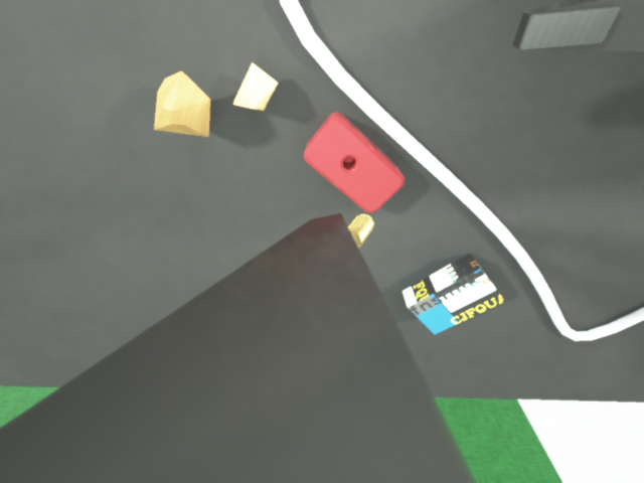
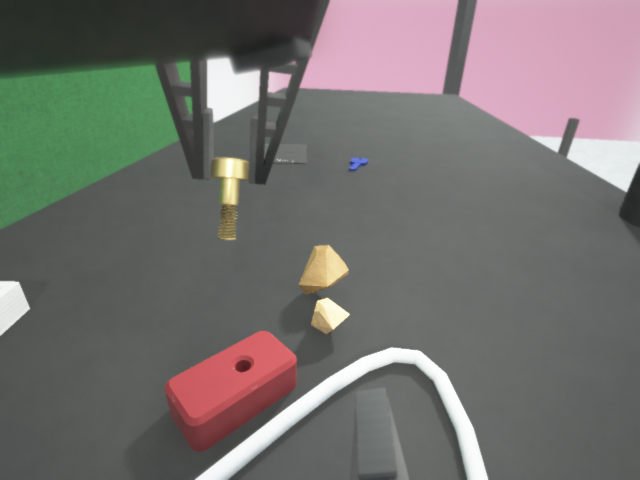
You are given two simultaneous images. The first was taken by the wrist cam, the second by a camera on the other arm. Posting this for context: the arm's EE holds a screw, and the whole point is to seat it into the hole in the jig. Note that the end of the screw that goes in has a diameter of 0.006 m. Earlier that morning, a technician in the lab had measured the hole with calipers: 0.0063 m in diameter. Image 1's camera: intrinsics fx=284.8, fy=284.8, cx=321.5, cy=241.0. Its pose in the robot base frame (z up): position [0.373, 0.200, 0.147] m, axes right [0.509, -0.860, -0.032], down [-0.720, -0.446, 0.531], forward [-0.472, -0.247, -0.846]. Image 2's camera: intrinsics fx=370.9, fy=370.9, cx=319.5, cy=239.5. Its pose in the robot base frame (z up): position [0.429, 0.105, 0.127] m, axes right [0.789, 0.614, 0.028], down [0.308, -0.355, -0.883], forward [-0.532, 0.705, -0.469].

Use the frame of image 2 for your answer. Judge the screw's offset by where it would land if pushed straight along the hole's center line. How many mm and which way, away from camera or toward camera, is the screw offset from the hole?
1.4 mm toward the camera.
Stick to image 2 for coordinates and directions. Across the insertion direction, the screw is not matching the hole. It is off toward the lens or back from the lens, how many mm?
Toward the lens, 1.4 mm.
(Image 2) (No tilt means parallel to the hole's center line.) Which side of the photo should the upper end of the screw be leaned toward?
The left.
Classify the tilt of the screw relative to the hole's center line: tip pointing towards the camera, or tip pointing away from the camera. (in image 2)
towards
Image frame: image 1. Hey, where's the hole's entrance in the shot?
(349, 164)
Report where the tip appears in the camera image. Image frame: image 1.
(364, 222)
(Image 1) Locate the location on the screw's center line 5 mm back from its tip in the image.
(359, 230)
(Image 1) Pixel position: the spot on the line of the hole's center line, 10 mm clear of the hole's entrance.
(350, 171)
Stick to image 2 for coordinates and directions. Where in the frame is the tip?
(226, 239)
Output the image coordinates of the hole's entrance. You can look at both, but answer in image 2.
(242, 363)
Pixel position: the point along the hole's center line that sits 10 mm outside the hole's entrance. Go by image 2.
(240, 344)
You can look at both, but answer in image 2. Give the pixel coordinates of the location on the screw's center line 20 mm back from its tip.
(230, 175)
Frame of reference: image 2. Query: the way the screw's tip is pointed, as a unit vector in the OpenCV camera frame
[-0.07, 0.99, 0.07]
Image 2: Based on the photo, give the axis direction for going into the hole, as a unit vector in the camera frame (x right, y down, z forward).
[-0.03, 0.88, 0.47]
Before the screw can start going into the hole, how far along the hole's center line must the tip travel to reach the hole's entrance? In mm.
55.9 mm
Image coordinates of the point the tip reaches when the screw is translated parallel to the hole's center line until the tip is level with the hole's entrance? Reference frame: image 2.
(239, 366)
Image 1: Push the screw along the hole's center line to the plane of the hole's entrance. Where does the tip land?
(353, 165)
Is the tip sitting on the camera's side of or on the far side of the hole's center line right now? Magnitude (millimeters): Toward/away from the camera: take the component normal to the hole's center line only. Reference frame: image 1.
far side, 1.0 mm
